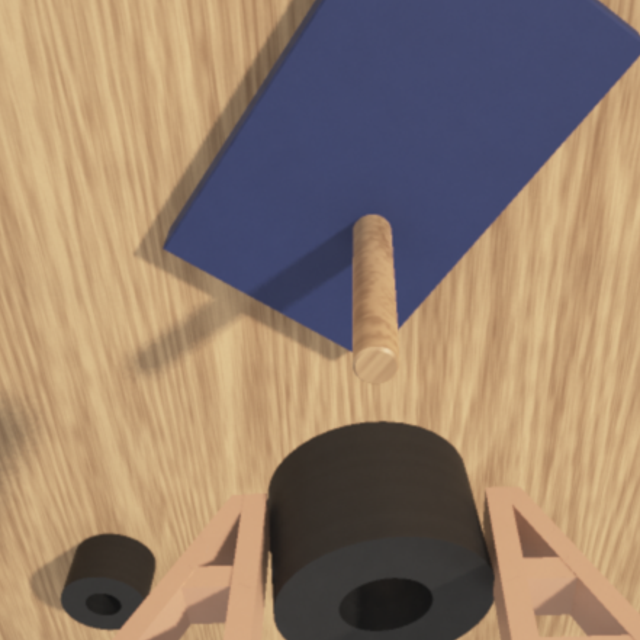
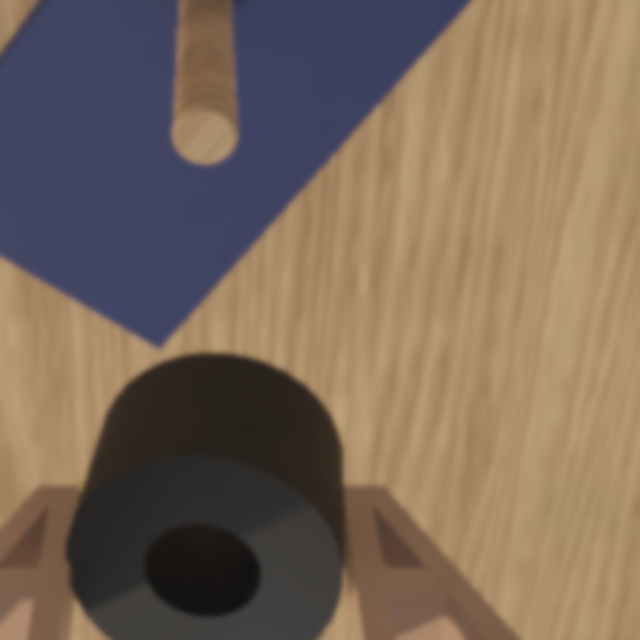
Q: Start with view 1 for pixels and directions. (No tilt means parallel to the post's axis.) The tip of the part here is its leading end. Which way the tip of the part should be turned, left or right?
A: It should be turned to the right.
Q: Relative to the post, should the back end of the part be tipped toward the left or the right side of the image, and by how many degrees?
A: Toward the left side, 6 degrees
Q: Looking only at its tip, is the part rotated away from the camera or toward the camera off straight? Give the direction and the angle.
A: Toward the camera, 5°
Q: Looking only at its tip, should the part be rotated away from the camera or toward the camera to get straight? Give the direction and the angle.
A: Away from the camera, 5°
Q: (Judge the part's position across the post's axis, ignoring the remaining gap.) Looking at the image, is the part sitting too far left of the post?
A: Yes
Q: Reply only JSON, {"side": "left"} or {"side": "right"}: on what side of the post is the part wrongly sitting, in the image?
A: {"side": "left"}
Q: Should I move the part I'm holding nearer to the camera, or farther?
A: I should move it farther.
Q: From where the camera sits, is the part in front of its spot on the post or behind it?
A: in front
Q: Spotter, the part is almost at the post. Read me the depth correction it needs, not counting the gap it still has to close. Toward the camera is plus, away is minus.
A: -15.5 mm
